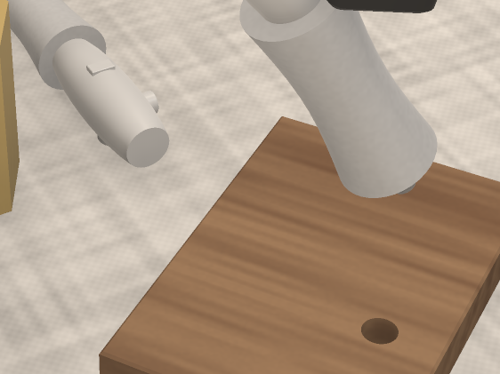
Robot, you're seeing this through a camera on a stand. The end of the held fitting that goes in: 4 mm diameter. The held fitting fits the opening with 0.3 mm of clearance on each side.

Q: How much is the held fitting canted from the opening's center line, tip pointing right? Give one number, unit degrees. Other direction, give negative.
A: 25

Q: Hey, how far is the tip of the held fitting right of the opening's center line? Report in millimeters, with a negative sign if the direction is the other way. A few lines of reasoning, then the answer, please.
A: Tip at [403, 183], opening at [379, 330]
Gap along the axis ≈ 24.4 mm
Pushed straight in, it lands at [383, 338]
Its miss has a component of 5.1 px right
Scale that way ≈ 8.41 px/mm
Offset = 5.1 / 8.41 = 0.6 mm
Answer: 0.6

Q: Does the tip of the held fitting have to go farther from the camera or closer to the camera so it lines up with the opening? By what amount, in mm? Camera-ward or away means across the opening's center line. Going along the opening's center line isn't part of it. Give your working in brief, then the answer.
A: Tip at [403, 183], opening at [379, 330]
Gap along the axis ≈ 24.4 mm
Pushed straight in, it lands at [383, 338]
Its miss has a component of 7.3 px closer to the camera
Scale that way ≈ 5.77 px/mm
Offset = 7.3 / 5.77 = 1.3 mm
Answer: Farther, 1.3 mm

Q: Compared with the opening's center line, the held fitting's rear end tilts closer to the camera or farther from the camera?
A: Closer
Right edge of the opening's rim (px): [398, 333]
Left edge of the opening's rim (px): [361, 328]
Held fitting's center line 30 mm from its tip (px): [297, 6]
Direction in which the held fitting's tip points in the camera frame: [0.49, 0.58, 0.65]
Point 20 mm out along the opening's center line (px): [395, 205]
